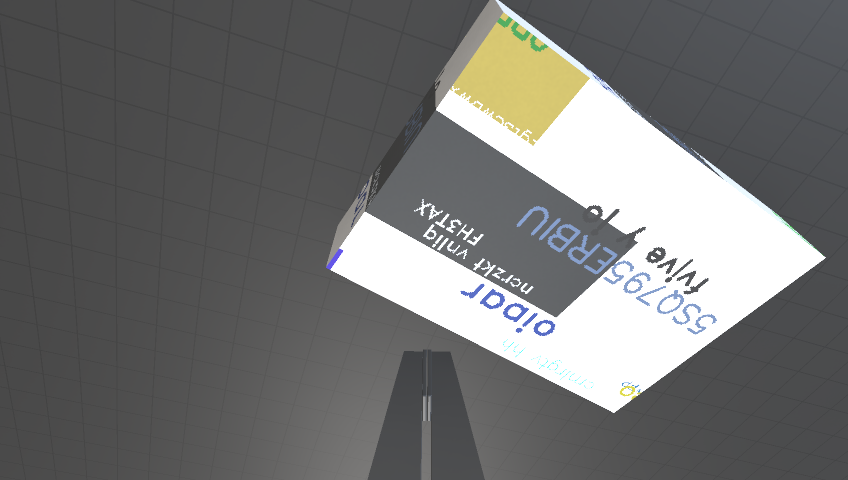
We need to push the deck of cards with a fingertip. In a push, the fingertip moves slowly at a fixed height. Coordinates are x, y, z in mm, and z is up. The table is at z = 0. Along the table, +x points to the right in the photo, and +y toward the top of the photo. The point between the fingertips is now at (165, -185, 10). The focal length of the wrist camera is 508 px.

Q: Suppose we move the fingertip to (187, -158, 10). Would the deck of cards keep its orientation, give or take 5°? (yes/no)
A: yes

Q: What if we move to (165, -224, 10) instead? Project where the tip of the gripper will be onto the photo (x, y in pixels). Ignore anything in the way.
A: (426, 444)

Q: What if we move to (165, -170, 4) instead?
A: (427, 306)

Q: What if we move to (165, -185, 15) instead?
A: (426, 372)
